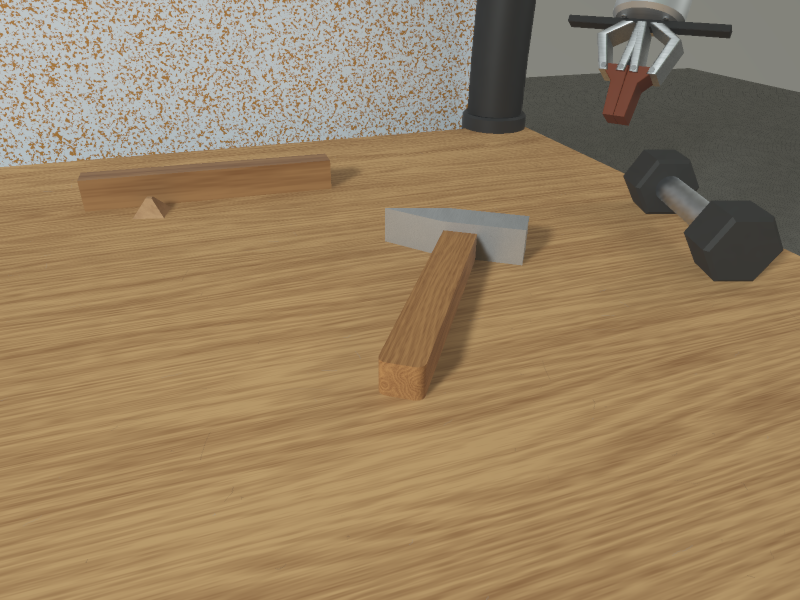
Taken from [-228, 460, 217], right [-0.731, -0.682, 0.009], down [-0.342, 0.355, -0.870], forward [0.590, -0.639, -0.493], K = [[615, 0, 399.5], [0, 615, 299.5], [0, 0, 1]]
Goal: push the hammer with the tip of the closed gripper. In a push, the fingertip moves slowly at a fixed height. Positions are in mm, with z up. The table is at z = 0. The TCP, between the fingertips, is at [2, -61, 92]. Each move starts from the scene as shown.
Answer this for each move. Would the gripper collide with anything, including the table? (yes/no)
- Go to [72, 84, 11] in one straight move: yes
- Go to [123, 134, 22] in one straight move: yes
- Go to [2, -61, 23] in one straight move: no
